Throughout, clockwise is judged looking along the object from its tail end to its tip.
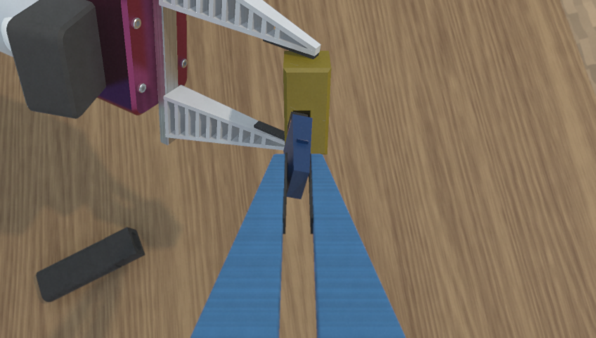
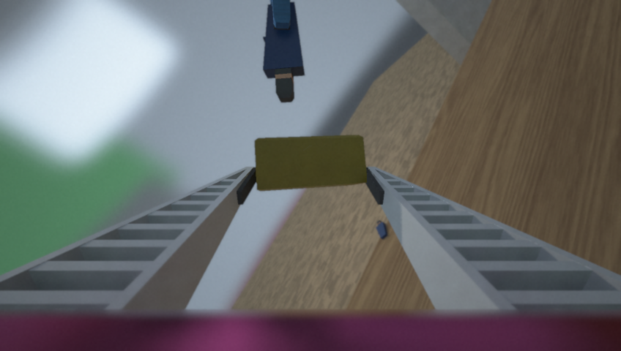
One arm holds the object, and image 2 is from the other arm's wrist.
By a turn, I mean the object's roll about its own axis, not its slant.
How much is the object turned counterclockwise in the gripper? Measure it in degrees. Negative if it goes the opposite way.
-12.9
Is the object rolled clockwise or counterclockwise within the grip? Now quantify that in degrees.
Clockwise, 12.9°
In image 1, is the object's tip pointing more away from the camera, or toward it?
Away
